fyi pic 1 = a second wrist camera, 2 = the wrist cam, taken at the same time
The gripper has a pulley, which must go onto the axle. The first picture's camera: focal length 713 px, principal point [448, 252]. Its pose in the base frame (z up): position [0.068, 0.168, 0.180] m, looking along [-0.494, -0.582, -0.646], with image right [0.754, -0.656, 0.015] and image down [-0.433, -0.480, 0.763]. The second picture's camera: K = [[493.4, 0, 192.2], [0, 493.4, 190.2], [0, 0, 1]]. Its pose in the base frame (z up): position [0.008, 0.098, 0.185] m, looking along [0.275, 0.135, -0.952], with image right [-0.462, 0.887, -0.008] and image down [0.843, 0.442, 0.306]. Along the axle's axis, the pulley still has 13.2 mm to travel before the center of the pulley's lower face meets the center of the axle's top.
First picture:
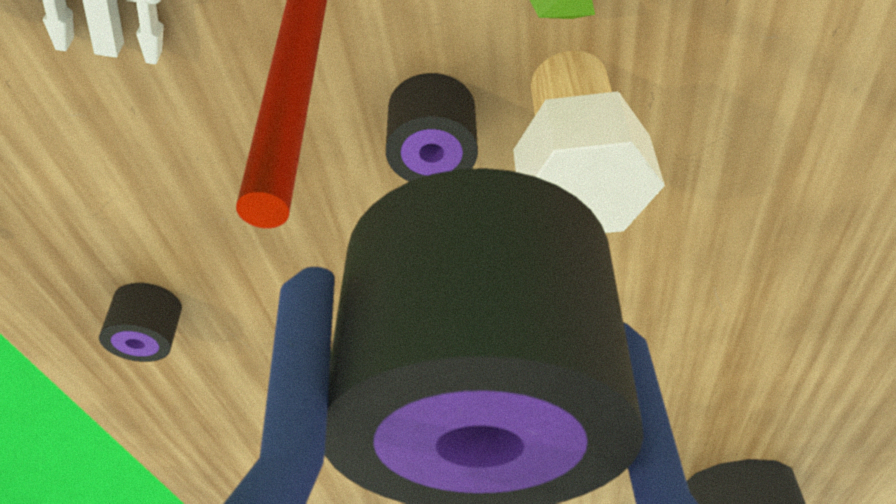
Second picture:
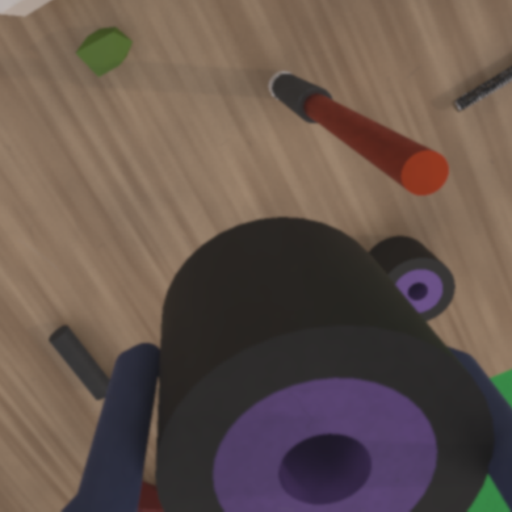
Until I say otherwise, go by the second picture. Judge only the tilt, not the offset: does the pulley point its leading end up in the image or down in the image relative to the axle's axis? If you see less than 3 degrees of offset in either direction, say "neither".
neither

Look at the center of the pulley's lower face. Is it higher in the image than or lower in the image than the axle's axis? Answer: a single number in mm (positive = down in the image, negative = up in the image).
14.6

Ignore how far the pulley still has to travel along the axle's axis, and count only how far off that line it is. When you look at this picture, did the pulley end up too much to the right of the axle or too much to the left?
left

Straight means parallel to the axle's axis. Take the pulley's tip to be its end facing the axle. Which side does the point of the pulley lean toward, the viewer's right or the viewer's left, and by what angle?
The viewer's left, 3°

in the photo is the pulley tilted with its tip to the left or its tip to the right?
left
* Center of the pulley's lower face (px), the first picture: [477, 261]
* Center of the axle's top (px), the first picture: [262, 210]
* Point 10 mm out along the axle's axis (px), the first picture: [249, 274]
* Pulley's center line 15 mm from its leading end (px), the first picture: [479, 384]
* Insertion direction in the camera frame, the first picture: [-0.01, -0.76, 0.65]
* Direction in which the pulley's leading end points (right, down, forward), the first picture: [0.02, -0.74, 0.68]
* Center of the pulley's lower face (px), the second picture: [274, 318]
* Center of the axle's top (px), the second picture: [425, 173]
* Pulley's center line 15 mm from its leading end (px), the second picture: [305, 411]
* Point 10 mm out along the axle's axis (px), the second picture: [462, 196]
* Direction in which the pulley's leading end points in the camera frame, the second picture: [-0.04, -0.33, 0.94]
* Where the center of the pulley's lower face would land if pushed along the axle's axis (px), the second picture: [260, 269]
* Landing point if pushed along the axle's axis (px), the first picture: [472, 175]

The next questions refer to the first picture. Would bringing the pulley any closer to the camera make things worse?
Yes

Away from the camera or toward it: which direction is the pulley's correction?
Away from the camera.
